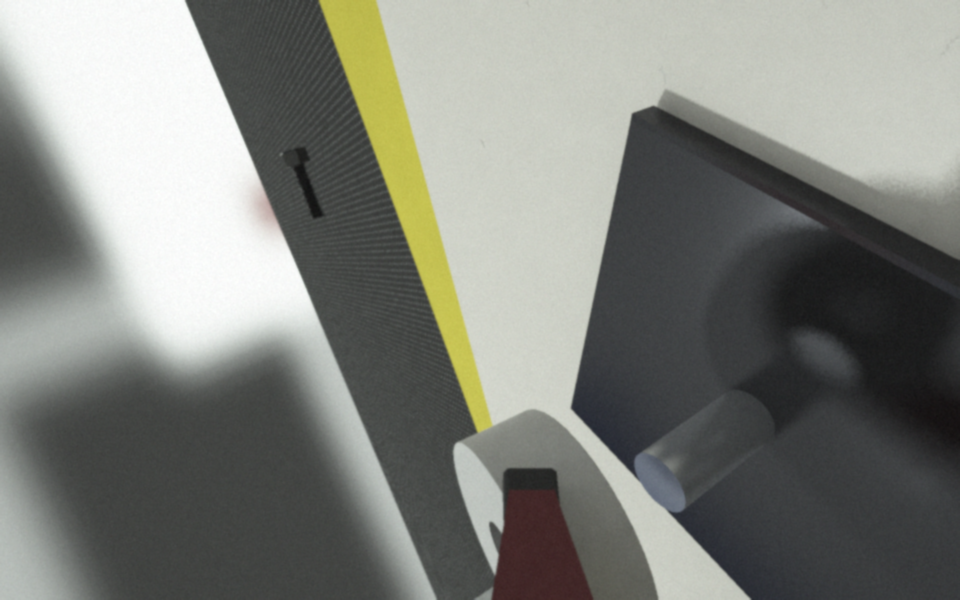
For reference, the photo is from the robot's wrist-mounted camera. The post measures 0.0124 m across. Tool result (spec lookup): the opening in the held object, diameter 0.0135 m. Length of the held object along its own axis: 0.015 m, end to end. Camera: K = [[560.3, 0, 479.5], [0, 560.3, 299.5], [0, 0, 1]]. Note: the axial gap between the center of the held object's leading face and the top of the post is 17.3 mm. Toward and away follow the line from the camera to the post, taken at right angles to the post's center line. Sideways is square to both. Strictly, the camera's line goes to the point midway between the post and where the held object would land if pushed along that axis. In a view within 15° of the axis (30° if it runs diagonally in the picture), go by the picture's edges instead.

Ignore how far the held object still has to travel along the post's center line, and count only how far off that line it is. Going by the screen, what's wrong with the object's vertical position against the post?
It's high
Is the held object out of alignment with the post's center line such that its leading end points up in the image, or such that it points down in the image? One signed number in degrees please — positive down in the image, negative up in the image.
6
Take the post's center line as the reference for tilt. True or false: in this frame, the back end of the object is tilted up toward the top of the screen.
True
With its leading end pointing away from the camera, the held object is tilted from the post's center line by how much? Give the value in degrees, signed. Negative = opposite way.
-4
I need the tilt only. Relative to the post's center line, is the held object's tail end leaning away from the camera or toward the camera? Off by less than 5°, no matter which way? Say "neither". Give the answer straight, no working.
neither
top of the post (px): (658, 482)
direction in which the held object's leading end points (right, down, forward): [0.89, -0.34, 0.31]
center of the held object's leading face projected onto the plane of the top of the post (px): (647, 469)
